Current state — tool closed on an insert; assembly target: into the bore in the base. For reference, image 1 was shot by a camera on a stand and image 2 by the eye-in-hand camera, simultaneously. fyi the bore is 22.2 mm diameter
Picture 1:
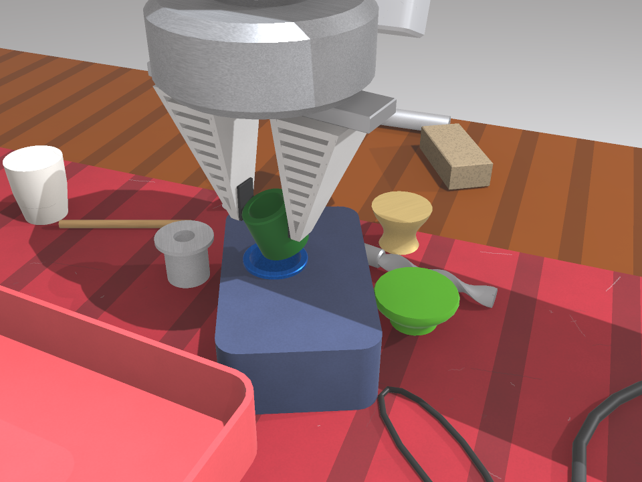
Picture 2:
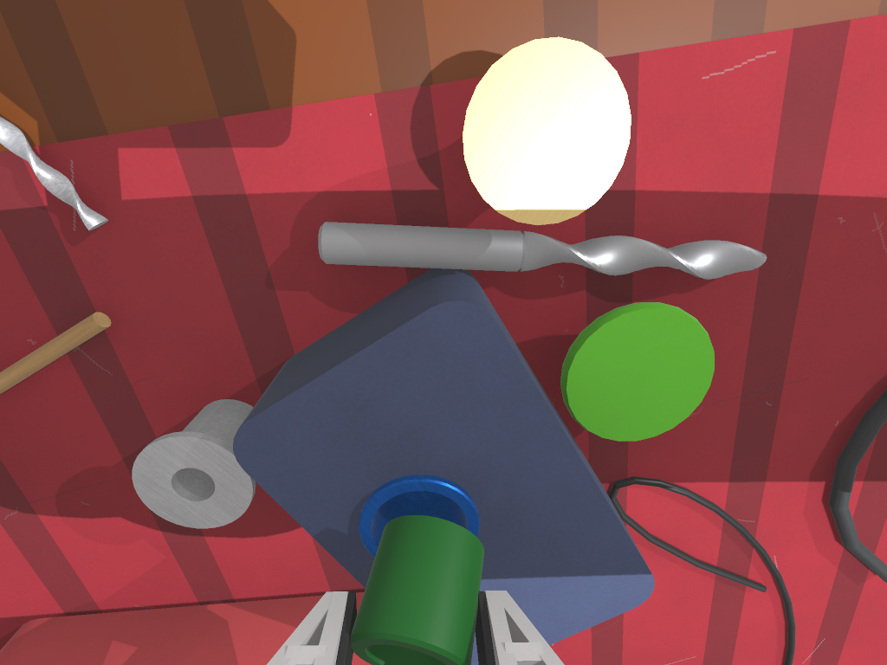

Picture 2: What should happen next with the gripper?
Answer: Swing the insert's back end 13 deg right and 17 deg to the near side, pivoting on its leading end. Move the insert 3 mm left and 3 mm to the far side. Then guide it straight in.
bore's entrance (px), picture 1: [275, 256]
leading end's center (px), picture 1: [284, 241]
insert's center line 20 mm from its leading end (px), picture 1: [267, 207]
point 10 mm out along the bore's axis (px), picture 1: [274, 237]
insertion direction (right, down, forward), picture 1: [-0.01, 0.83, 0.56]
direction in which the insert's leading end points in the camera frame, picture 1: [0.32, 0.70, 0.64]
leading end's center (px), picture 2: [433, 543]
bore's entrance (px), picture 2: [419, 529]
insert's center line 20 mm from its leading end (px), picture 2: [409, 653]
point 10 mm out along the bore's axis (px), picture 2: [419, 566]
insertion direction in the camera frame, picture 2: [-0.05, -0.38, 0.93]
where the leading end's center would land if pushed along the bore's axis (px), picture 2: [432, 518]
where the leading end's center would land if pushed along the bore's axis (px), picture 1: [285, 254]
